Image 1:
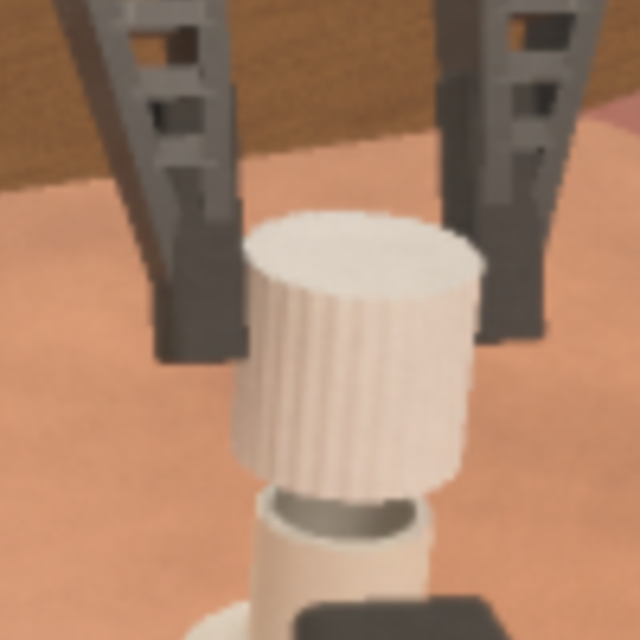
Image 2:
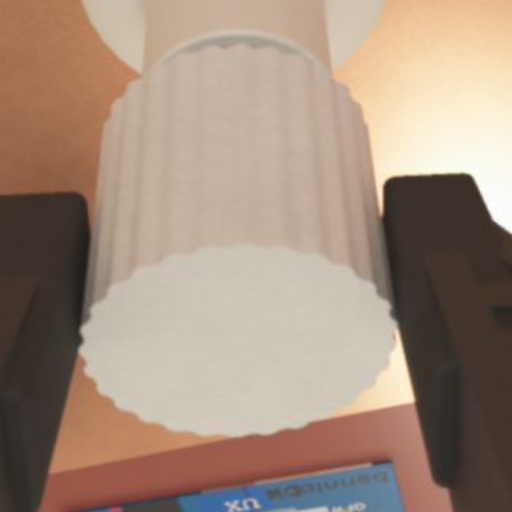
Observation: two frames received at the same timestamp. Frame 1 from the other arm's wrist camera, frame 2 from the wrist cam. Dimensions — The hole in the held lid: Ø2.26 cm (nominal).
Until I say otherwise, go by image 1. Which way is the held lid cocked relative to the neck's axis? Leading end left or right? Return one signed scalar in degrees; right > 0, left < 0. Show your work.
Leading end at [344, 449]
20 mm back along its center line: [358, 292]
If it were straight, that would be at [358, 292]
The difference has a component of 0.0 px right
At about 8.83 px/mm, that's 0.0 / 8.83 = 0.0 mm
Its tail end leans asin(0.0 / 20) = 0° that way
Answer: 0
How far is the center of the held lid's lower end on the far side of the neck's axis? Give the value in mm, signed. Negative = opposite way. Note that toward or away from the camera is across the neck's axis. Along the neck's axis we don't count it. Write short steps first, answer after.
Image 1: leading end at [344, 449], neck at [344, 507]
Image 2: leading end at [237, 147], neck at [238, 108]
Let g be the gap along the axis, d the offset away from image 1's camera, and s the offset to the right in image 1
s ≈ -0.5 mm
In image 1 it looks 6.7 mm out along the axis: 0.89 g + 0.45 d = 6.7
In image 2 it looks 4.0 mm out along the axis: 0.67 g - 0.7 d + 0.25 s = 4.0
Solving: g = 7.1 mm, d = 0.9 mm
Answer: 0.9
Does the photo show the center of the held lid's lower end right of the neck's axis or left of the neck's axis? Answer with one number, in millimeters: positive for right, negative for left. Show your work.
Leading end at [344, 449], neck at [344, 507]
Gap along the axis ≈ 7.1 mm
Pushed straight on, it lands at [340, 503]
Its miss has a component of 4.3 px left
Scale that way ≈ 8.5 px/mm
Offset = 4.3 / 8.5 = 0.5 mm
Answer: -0.5
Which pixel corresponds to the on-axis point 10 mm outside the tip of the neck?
[350, 430]
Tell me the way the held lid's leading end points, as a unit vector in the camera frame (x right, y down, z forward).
[-0.03, 0.91, 0.42]
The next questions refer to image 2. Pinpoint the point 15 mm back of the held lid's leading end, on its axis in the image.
[239, 260]
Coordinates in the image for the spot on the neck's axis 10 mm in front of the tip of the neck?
[239, 174]
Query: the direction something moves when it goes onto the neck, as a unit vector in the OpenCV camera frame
[-0.08, -0.65, 0.76]
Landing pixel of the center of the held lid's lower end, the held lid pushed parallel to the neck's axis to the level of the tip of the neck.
[236, 101]
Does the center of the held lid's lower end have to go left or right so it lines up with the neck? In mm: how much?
0.2 mm right
